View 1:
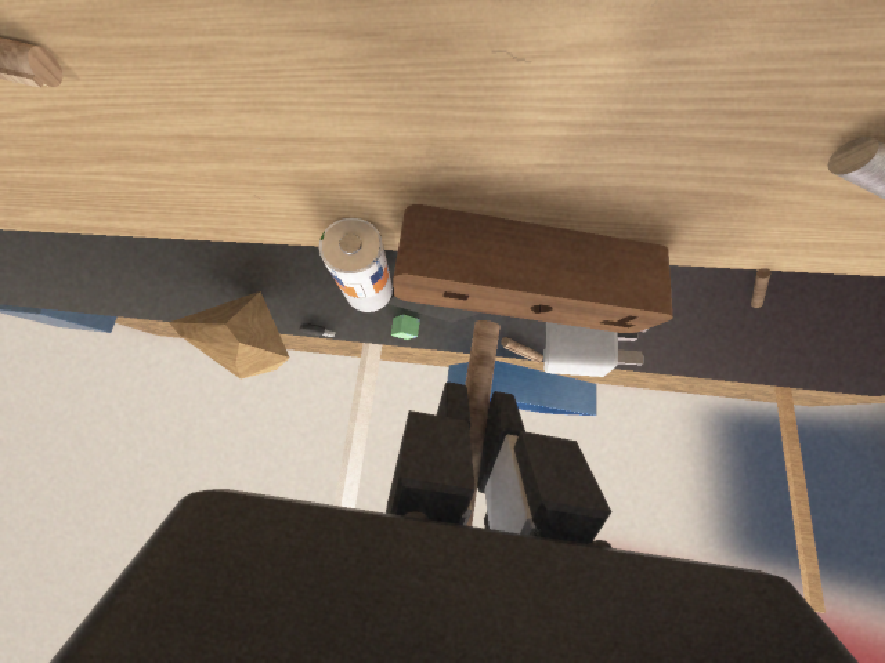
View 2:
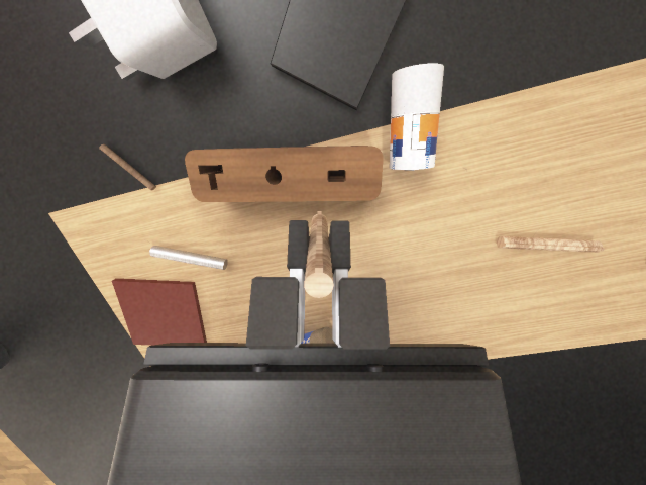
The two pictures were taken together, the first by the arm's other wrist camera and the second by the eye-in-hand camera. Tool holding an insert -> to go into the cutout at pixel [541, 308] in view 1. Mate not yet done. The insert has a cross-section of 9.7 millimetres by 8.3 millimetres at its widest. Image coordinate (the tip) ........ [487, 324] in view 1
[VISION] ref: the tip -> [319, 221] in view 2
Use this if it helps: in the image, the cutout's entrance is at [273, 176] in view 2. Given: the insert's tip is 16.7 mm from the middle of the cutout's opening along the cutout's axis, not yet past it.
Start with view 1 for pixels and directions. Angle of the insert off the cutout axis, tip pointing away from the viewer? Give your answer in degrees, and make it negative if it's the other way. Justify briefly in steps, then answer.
If it were straight, the insert would be seen about 73° from end-on
It's seen about 73° from end-on
Its back end leans 73 - 73 = 0°
=> 0
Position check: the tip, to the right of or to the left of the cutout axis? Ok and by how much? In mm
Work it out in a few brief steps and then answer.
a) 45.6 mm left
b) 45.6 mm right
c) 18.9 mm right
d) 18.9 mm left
Tip at [487, 324], cutout at [541, 308]
Gap along the axis ≈ 16.7 mm
Pushed straight in, it lands at [491, 278]
Its miss has a component of 51.3 px to the left
Scale that way ≈ 2.71 px/mm
Offset = 51.3 / 2.71 = 18.9 mm
=> d
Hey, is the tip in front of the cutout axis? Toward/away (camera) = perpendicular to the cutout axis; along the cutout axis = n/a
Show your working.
View 1: tip at [487, 324], cutout at [541, 308]
View 2: tip at [319, 221], cutout at [273, 176]
Let g be the gap along the axis, d the offset away from view 1's camera, and s the offset to the right in view 1
s ≈ -19.0 mm
In view 1 it looks 5.6 mm out along the axis: 0.94 g + 0.34 d + 0.02 s = 5.6
In view 2 it looks 30.8 mm across the axis (down is positive): -0.99 d - 0.15 s = 30.8
Solving: g = 16.6 mm, d = -28.2 mm
=> yes
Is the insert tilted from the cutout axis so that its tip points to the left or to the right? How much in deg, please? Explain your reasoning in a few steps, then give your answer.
Tip at [487, 324]
30 mm back along its center line: [473, 416]
If it were straight, that would be at [479, 417]
The difference has a component of 6.0 px to the left
At about 3.24 px/mm, that's 6.0 / 3.24 = 1.9 mm
Its back end leans asin(1.9 / 30) = 4° that way, so its tip points to the right
=> right, 4°
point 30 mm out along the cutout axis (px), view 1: [538, 381]
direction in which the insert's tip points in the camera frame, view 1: [0.18, -0.95, 0.25]
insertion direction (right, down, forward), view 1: [0.12, -0.96, 0.26]
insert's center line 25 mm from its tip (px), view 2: [319, 237]
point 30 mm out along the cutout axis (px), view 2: [258, 185]
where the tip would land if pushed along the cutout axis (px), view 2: [321, 213]
